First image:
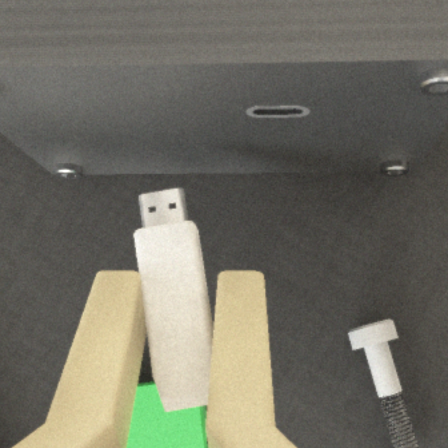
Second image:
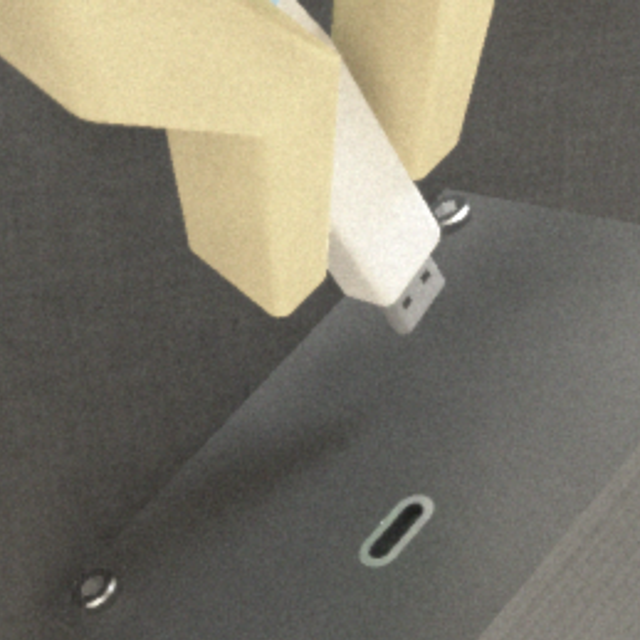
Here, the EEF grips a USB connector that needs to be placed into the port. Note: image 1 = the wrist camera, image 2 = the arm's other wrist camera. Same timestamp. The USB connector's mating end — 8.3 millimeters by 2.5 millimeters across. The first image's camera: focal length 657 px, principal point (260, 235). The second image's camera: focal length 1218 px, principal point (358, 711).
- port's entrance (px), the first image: (277, 111)
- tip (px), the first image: (160, 191)
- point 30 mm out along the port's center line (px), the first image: (277, 289)
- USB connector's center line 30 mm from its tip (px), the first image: (185, 358)
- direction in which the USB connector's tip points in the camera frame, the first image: [-0.17, -0.96, 0.21]
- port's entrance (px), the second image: (396, 530)
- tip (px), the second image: (420, 306)
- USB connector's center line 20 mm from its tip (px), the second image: (336, 175)
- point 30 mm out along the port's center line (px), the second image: (286, 321)
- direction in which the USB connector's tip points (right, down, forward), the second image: [0.46, 0.39, 0.80]
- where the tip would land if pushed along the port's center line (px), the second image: (451, 380)
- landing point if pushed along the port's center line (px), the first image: (163, 132)

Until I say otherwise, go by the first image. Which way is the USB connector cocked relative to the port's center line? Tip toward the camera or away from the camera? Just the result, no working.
away

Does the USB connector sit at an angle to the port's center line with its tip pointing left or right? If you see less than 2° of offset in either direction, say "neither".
left

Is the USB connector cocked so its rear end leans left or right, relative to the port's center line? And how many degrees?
right, 10°

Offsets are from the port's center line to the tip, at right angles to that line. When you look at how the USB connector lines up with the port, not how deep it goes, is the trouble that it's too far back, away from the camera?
Yes

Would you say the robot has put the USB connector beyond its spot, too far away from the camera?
Yes

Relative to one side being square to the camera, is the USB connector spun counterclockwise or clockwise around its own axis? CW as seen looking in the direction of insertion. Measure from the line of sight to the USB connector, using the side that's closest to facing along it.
counterclockwise

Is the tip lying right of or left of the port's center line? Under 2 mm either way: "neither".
left

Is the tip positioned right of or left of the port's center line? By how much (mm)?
left, 20 mm

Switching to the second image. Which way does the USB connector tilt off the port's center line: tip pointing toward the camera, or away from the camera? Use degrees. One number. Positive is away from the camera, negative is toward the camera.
6
